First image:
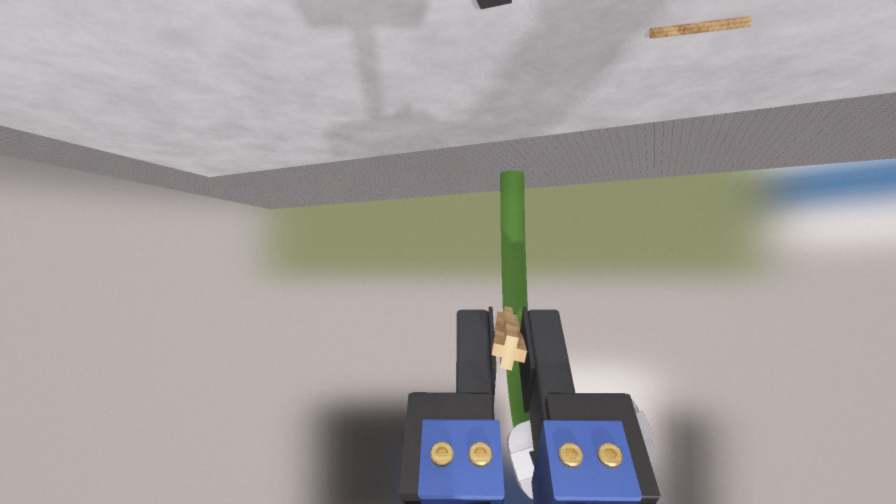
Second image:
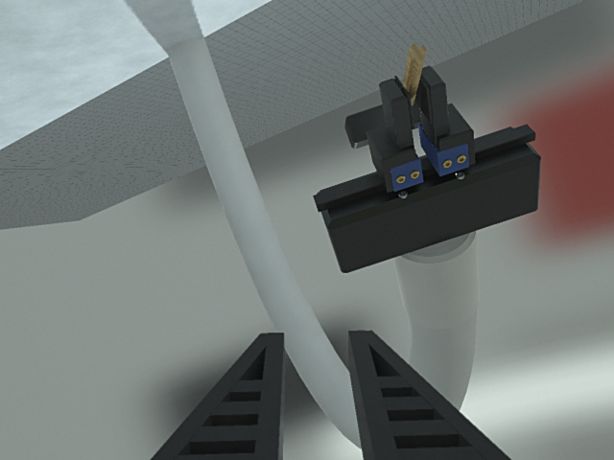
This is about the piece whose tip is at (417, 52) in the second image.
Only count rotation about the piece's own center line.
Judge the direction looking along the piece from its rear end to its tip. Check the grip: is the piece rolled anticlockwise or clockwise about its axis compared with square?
clockwise
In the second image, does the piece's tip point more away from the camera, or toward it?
toward
